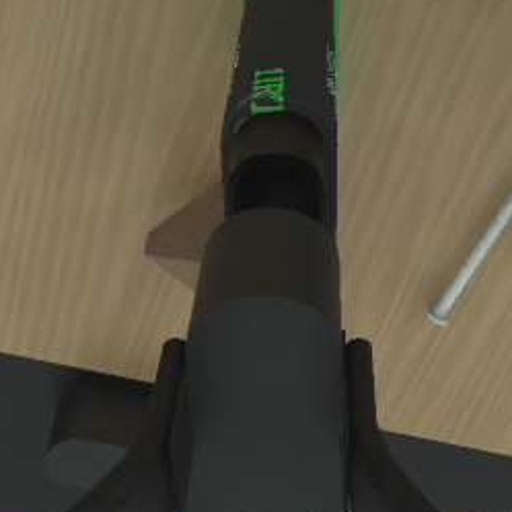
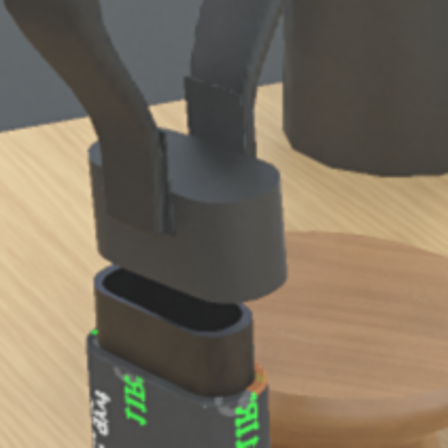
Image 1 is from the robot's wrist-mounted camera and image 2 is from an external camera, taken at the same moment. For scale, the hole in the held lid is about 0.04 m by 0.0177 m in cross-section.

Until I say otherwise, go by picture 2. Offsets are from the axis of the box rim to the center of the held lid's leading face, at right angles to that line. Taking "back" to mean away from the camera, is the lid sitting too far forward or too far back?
too far forward

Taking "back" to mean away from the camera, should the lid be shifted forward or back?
back

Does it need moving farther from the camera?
Yes.

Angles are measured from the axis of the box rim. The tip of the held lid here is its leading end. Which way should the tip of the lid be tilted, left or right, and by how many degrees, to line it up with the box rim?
Left, 2 degrees

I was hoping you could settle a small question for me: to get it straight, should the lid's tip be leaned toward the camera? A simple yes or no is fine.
No

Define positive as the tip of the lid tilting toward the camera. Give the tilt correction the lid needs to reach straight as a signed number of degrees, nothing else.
-2

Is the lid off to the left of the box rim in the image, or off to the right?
It's off to the right.

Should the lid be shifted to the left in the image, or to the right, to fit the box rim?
It should be shifted to the left.
